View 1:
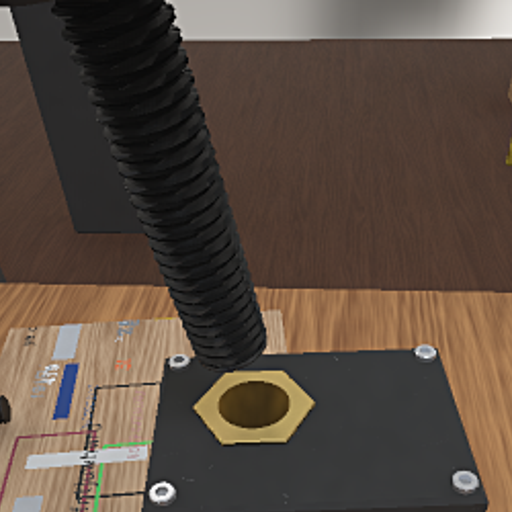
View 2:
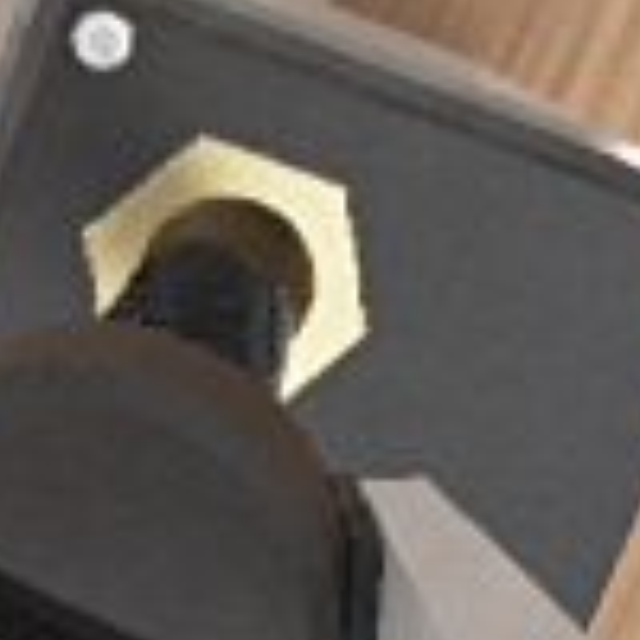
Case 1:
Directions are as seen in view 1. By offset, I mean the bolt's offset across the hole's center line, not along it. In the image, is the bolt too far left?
Yes
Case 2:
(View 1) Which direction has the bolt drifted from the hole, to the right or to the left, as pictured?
It has drifted to the left.
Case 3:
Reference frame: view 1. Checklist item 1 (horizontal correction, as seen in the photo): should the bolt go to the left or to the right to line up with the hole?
Right
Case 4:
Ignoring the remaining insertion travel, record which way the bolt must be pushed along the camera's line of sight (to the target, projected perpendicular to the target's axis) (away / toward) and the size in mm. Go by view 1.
Away, 2 mm
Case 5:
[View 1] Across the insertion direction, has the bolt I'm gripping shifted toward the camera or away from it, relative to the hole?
It has shifted toward the camera.
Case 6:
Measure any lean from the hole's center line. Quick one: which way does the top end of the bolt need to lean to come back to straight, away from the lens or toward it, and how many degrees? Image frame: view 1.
Away from the lens, 3°
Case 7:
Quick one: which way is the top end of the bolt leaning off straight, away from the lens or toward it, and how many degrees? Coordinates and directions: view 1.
Toward the lens, 3°
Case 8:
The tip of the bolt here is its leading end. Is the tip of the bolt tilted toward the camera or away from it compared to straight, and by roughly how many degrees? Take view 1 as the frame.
Away from the camera, 3°
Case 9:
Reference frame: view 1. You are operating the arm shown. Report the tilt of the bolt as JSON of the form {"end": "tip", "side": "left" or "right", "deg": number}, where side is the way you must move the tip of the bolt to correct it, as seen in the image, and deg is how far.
{"end": "tip", "side": "left", "deg": 11}
